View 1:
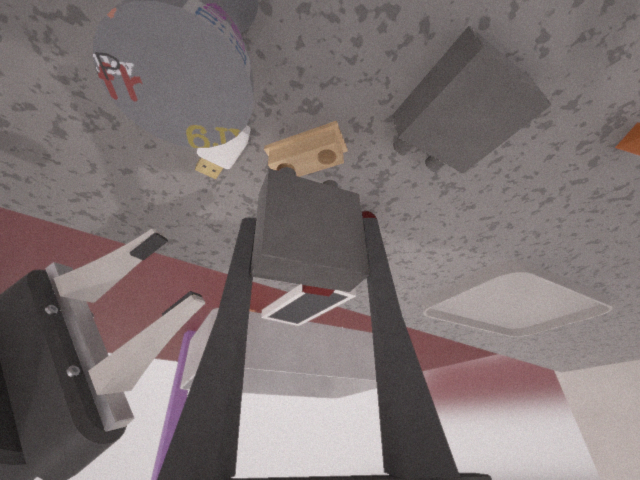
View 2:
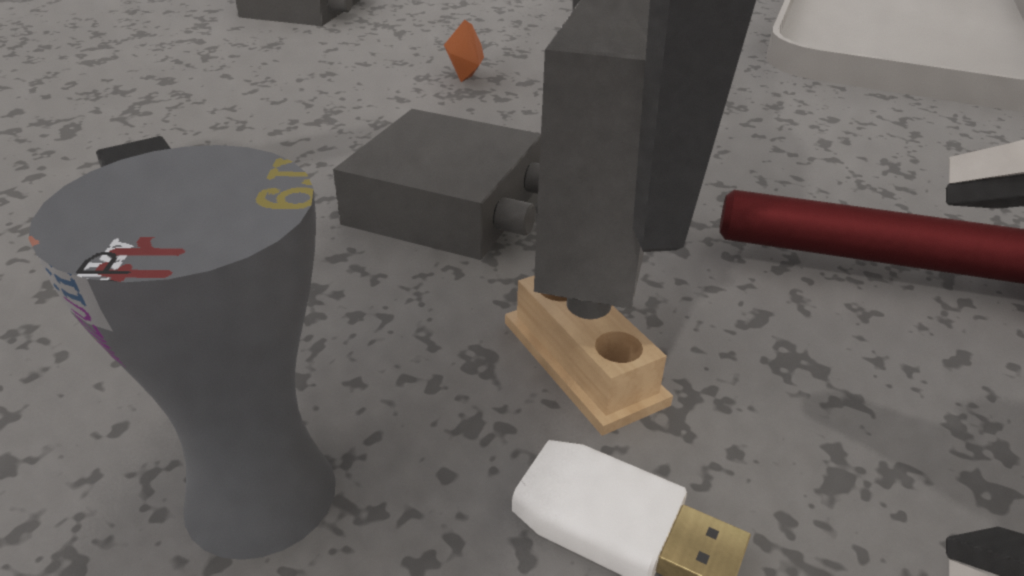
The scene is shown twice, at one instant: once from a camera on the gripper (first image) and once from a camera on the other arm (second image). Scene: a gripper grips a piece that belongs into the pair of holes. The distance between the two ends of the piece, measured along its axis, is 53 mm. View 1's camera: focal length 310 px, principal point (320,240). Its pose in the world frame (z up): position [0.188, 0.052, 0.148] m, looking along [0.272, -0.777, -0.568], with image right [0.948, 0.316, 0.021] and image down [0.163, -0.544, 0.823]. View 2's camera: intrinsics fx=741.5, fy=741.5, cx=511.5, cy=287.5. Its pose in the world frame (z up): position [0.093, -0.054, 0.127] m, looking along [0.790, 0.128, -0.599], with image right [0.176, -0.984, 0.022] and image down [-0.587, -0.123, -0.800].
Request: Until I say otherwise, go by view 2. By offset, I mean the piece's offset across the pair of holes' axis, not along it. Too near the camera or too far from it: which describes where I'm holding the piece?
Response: Too far from it.
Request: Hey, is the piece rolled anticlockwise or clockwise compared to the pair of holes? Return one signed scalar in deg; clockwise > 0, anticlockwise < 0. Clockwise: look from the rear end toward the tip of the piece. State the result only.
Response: 44
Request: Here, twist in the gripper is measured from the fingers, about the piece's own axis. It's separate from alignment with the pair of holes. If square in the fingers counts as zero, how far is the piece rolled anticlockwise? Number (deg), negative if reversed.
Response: -22
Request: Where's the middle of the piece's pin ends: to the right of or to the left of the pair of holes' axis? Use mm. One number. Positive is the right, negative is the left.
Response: 1.2
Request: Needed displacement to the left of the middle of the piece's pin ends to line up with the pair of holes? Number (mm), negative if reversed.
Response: 1.2
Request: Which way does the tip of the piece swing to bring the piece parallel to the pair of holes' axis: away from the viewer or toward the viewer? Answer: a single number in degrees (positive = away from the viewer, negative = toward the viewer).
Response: 1
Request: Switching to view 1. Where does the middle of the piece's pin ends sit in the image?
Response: (308,179)
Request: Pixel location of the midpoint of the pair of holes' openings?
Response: (305,163)
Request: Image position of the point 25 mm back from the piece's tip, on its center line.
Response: (309,219)
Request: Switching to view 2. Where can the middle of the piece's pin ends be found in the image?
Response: (598,275)
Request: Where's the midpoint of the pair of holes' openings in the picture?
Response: (587,316)
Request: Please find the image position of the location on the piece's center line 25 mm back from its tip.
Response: (609,166)
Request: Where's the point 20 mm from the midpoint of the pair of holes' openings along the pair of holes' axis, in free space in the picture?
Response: (596,236)
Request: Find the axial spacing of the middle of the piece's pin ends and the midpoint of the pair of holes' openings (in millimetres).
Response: 9.3
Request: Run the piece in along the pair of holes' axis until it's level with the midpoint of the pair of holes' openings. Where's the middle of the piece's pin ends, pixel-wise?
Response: (594,311)
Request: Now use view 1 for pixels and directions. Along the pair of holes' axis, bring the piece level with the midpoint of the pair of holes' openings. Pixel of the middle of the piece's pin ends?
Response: (308,166)
